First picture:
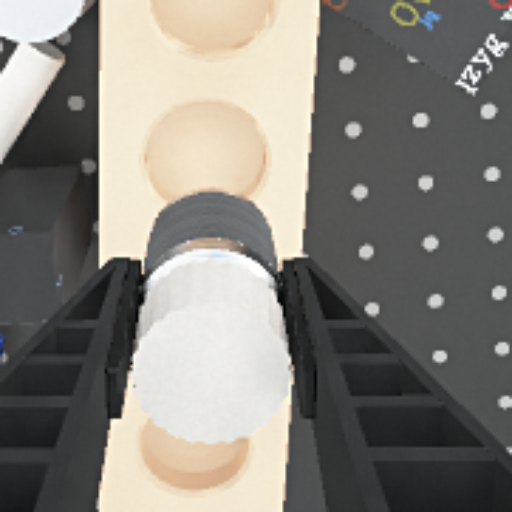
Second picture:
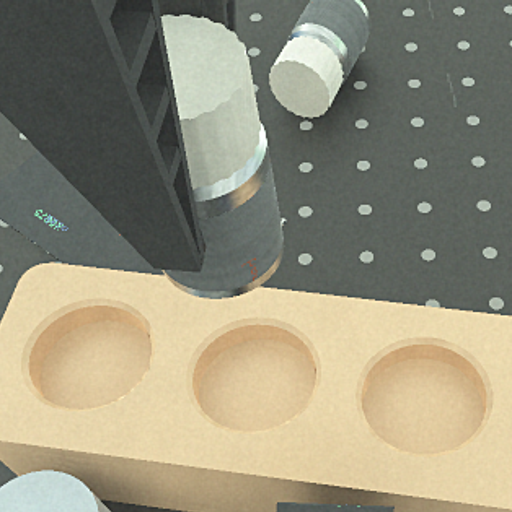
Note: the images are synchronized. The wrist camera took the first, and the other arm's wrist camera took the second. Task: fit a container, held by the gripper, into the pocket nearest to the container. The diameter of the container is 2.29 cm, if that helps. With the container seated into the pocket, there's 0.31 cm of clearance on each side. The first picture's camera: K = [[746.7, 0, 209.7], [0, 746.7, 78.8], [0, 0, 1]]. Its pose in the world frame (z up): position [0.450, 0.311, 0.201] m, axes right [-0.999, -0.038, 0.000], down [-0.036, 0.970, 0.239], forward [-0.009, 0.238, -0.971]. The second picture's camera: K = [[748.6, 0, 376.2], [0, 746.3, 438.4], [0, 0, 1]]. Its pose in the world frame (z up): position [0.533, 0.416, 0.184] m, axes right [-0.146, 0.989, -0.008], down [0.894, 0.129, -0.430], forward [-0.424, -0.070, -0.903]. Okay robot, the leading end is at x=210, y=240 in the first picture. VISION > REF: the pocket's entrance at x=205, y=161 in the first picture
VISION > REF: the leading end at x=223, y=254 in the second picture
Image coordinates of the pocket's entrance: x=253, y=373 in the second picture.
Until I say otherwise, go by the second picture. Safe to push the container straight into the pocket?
Yes. It's lined up and straight, so slide it straight in.

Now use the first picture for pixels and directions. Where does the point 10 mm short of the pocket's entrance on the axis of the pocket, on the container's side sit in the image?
x=204, y=176

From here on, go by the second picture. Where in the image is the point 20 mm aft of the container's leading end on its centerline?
x=200, y=174

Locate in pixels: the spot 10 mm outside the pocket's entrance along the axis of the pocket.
x=246, y=350

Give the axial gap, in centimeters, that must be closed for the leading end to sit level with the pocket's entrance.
4.11 cm

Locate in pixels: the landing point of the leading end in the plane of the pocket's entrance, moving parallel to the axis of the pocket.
x=257, y=368

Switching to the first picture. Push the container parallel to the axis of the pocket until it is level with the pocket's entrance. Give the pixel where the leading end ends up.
x=210, y=163
